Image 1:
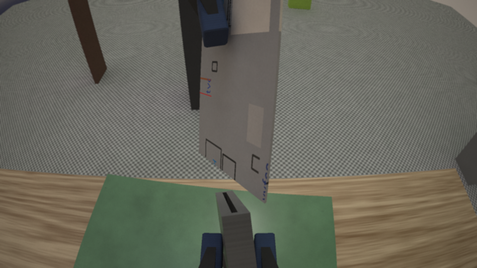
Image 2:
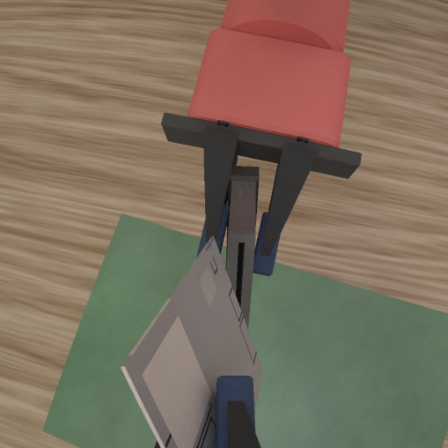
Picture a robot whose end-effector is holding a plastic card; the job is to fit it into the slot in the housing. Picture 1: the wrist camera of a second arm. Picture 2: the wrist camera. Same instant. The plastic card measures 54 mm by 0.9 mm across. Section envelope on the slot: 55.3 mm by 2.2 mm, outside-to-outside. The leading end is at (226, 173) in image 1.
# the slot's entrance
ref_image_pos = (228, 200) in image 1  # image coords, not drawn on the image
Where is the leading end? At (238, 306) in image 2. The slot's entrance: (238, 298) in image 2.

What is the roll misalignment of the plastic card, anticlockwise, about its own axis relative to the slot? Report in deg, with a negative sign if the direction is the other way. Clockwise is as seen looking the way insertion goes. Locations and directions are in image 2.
24
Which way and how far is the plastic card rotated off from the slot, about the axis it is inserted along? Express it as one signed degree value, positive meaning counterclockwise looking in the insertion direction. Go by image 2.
+24°
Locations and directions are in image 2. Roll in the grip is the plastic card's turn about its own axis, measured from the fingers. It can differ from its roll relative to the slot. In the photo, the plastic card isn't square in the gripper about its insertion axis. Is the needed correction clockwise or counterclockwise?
Clockwise
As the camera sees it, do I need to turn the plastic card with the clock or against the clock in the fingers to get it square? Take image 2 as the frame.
with
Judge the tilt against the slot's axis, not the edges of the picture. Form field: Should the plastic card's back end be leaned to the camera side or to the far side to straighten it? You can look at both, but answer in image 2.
The back end should be leaned 21° to the far side.
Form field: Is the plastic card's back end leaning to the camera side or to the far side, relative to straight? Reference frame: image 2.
The back end leans 21° to the camera side.
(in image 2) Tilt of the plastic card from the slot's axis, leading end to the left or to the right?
Right
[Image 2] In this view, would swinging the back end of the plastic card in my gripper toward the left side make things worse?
Yes
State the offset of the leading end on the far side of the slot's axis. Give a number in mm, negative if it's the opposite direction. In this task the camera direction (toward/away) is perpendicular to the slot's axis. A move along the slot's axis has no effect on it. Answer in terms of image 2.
-8.6
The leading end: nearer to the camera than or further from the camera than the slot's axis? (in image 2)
Nearer
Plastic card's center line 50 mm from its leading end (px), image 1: (232, 45)
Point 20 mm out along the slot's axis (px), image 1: (222, 155)
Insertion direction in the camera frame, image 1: [0.12, 0.99, -0.07]
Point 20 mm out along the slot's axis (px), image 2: (236, 338)
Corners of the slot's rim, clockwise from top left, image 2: (238, 242), (244, 243), (238, 344), (233, 343)
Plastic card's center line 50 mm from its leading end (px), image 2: (211, 383)
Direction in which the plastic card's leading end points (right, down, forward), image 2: [0.18, -0.22, 0.96]
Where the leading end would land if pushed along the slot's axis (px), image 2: (239, 282)
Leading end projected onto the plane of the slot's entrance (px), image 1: (229, 203)
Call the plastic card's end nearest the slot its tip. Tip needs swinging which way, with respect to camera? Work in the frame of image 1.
Toward the camera.
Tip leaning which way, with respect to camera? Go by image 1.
Away from the camera.
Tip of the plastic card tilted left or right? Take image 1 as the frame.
Left
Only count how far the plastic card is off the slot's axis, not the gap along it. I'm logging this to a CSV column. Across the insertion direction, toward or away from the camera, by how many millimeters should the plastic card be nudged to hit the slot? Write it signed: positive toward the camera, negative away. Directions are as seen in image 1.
-8.6
